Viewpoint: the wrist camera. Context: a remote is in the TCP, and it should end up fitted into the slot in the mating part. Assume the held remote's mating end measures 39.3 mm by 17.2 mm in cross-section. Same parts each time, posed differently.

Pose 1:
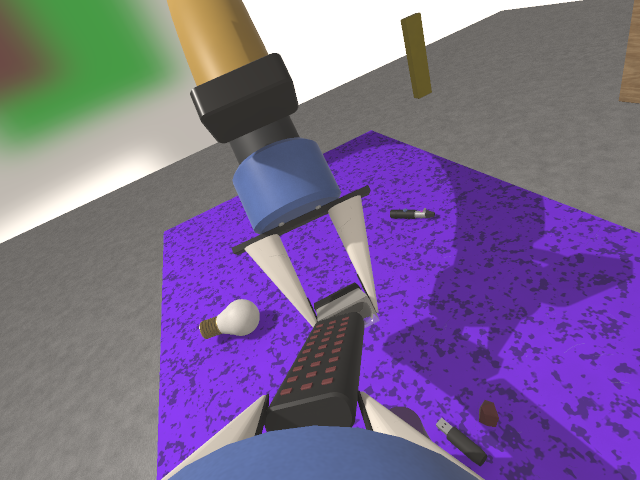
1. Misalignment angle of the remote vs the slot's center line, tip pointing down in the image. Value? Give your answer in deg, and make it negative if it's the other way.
-5

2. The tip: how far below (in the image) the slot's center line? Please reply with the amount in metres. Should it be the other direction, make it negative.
+0.0026

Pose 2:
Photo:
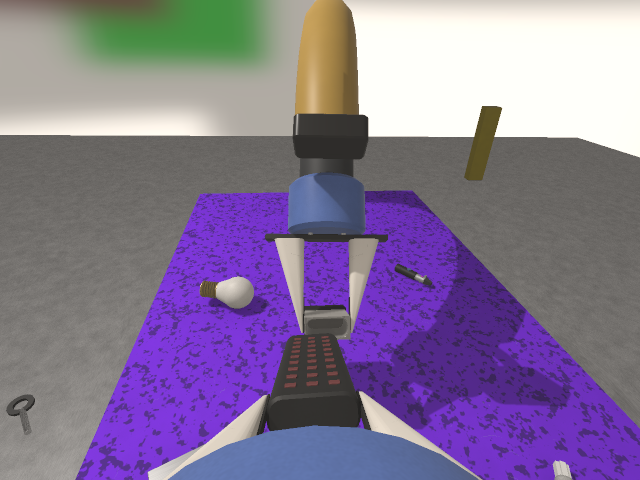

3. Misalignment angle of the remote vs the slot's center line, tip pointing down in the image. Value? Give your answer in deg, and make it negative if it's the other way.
0

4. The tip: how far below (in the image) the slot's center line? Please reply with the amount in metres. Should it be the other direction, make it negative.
+0.0002

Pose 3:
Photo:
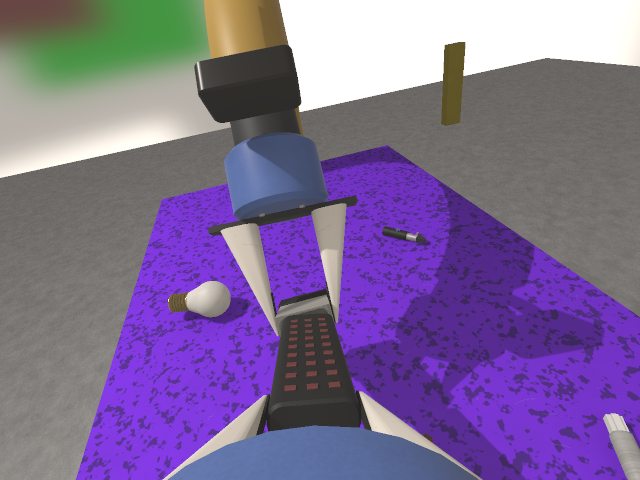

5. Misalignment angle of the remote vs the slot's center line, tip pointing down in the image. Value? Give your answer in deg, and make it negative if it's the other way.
-5

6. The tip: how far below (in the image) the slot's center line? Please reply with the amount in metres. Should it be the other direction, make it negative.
-0.0012

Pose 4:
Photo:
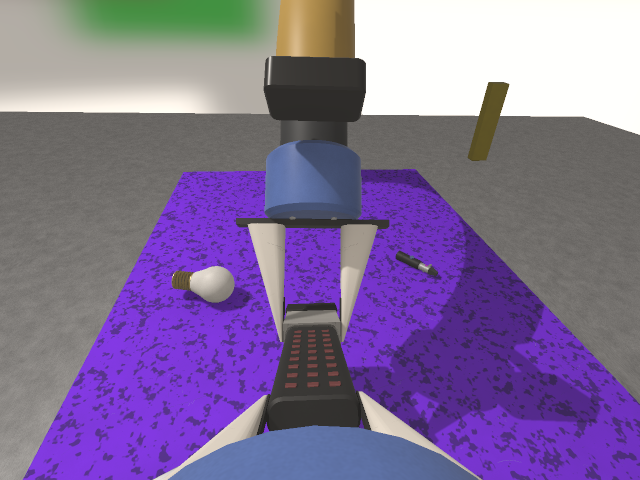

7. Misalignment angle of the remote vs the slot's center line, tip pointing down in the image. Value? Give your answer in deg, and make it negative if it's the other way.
0

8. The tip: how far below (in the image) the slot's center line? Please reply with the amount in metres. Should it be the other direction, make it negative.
0.0000

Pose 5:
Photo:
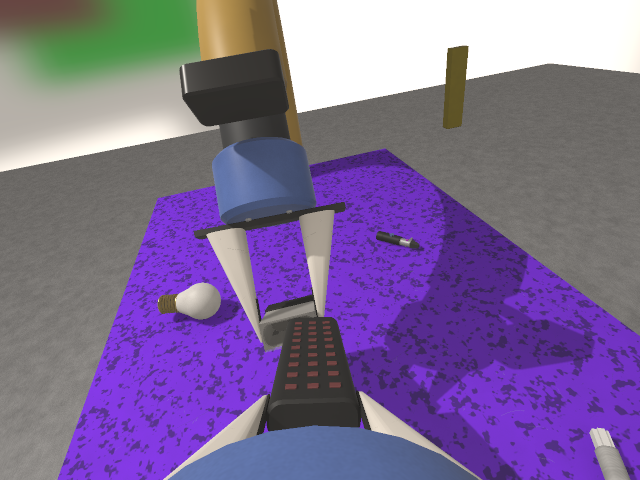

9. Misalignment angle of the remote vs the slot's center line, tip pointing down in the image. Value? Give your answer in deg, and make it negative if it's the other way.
-4

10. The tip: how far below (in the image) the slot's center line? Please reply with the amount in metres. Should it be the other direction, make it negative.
-0.0036

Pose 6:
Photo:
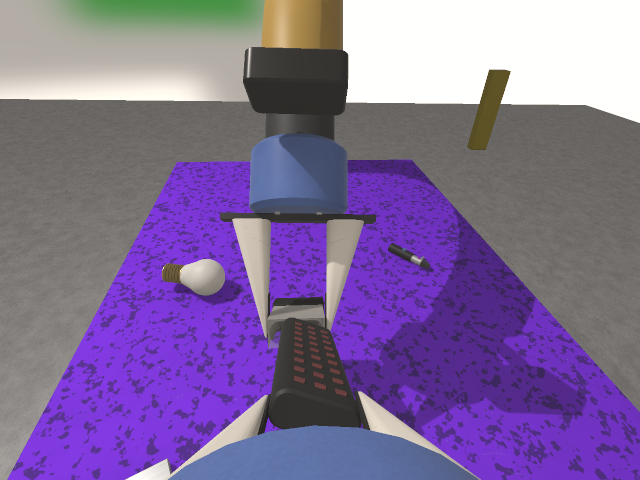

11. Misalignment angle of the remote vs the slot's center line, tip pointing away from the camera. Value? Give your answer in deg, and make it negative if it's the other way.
0

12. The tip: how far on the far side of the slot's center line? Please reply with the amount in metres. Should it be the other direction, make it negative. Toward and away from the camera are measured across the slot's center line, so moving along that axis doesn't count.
-0.0008

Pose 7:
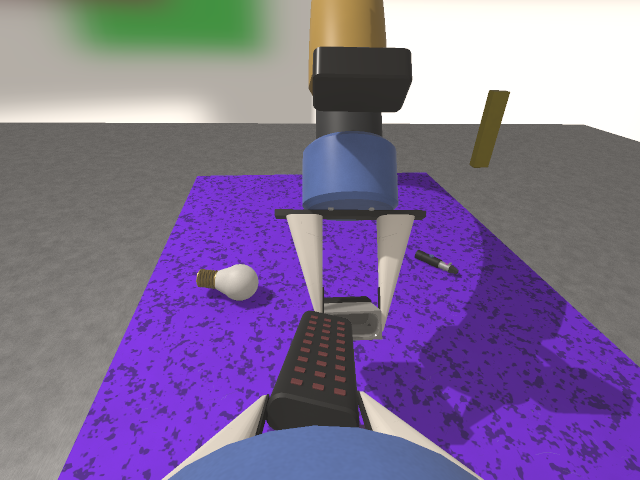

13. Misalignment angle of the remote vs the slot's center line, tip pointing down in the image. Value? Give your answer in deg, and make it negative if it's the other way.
-7

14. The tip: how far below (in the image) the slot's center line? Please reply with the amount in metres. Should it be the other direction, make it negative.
-0.0017

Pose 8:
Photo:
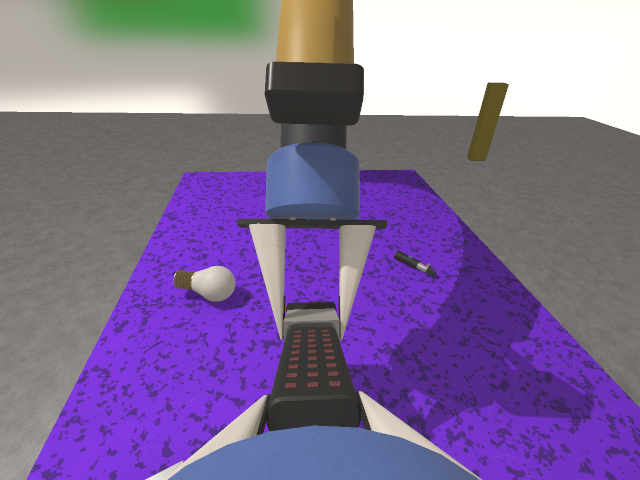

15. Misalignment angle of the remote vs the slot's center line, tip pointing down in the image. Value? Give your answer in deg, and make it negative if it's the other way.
0

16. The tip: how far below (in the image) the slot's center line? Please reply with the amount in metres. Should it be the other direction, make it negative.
0.0000
